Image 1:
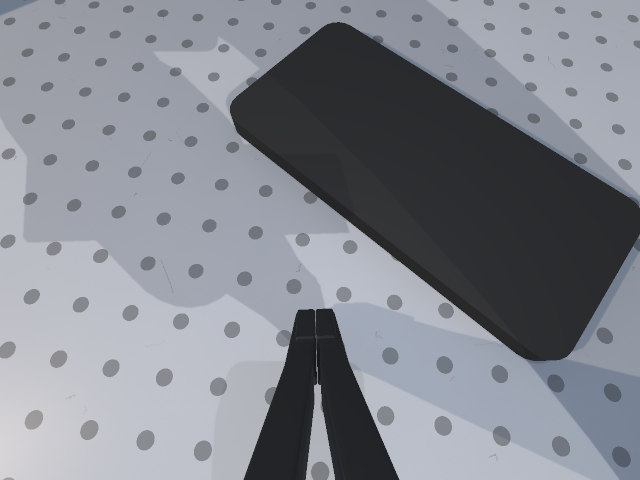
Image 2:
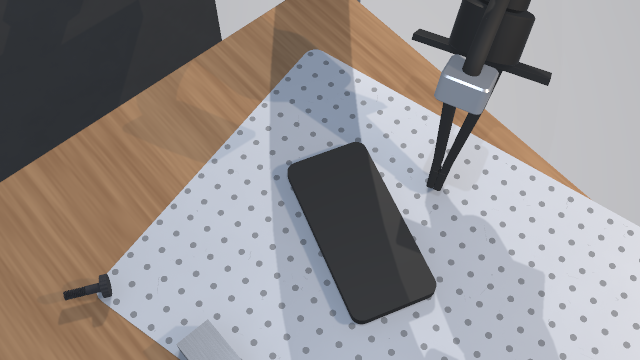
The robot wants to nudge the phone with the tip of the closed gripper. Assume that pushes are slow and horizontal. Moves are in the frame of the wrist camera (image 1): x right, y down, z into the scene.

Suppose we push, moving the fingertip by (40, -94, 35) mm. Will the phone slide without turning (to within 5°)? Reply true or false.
false
